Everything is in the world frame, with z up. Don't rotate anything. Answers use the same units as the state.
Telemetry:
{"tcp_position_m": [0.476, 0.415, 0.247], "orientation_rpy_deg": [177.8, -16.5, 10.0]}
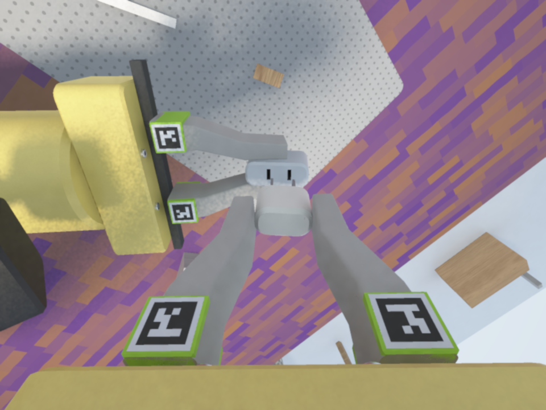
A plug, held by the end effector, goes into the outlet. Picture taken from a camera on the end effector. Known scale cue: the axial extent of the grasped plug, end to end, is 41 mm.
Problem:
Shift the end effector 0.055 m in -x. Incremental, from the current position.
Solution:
[-0.055, 0.000, 0.000]

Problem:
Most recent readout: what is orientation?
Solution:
[177.8, -16.5, 10.0]
